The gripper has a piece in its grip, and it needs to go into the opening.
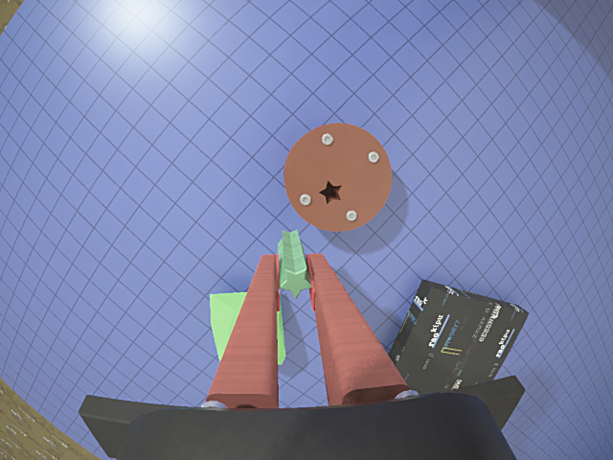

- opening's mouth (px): [331, 192]
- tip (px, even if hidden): [289, 239]
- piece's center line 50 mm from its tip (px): [294, 276]
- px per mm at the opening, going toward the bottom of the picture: 1.9
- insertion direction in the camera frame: [-0.08, -0.23, 0.97]

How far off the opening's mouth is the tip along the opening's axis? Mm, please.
Unclear from nearly end-on: probably 14 to 33 mm. A side view would settle it.
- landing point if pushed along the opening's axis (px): [288, 231]
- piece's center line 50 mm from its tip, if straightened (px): [294, 276]

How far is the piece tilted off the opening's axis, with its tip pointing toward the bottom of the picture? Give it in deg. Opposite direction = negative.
-0.1

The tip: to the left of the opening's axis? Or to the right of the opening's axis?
left

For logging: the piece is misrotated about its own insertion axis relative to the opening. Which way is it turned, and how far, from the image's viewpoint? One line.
counterclockwise 19.6 degrees

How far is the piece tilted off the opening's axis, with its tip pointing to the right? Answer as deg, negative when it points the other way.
-0.2

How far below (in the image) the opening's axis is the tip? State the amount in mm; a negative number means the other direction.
20.4
